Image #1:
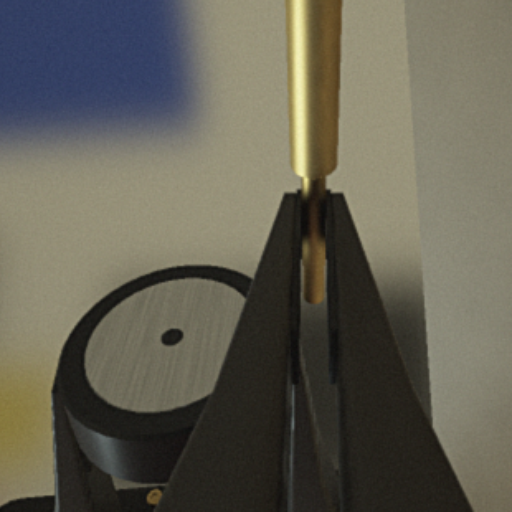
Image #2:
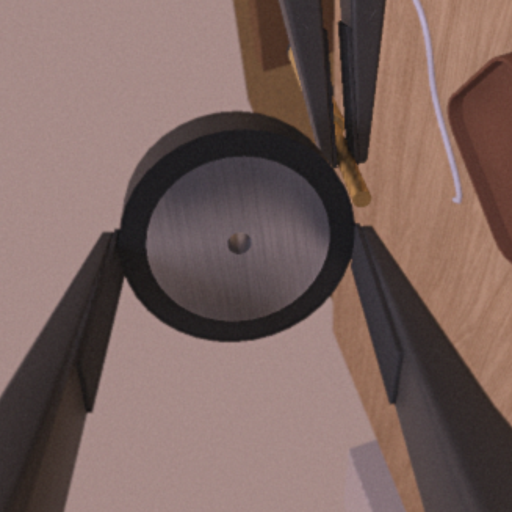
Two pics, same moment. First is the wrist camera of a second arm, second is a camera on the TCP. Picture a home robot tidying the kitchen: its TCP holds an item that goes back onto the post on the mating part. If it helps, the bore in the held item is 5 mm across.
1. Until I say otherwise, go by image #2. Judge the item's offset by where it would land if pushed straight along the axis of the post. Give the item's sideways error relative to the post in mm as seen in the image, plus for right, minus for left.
-29.8 mm
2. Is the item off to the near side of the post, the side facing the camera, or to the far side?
near
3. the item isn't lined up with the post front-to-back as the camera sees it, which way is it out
forward, toward the camera
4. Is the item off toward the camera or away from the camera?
toward the camera
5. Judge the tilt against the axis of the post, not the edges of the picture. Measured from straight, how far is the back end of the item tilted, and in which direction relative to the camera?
9°, toward the camera
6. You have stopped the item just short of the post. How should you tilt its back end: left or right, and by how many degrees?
Left, 5°
